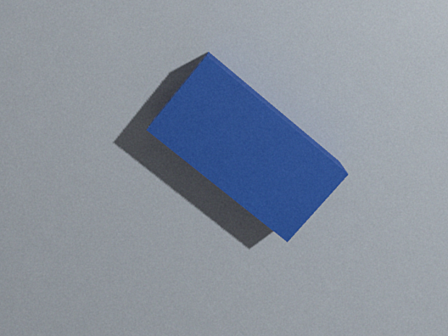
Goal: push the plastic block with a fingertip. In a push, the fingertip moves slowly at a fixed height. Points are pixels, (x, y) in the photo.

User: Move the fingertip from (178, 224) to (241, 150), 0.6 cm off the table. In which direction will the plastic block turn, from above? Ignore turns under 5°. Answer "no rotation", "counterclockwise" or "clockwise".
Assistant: no rotation
